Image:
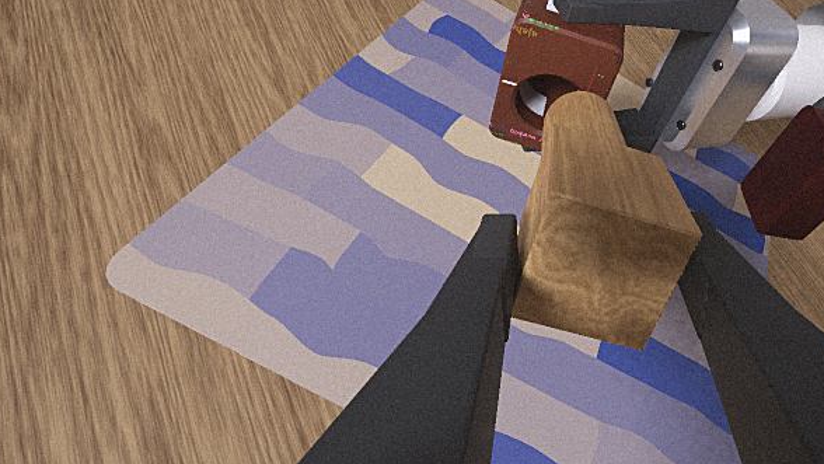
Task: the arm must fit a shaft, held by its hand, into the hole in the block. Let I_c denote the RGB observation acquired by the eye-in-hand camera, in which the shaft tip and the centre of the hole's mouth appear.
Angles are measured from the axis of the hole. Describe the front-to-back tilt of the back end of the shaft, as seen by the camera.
Leaning toward the camera
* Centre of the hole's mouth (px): (549, 107)
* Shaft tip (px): (579, 126)
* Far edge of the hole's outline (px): (545, 134)
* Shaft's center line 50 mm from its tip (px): (588, 184)
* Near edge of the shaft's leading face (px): (585, 91)
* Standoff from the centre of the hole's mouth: 0.010 m
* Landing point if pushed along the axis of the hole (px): (582, 111)
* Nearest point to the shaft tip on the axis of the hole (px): (546, 123)
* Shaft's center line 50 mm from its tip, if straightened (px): (565, 235)
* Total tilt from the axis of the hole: 22°
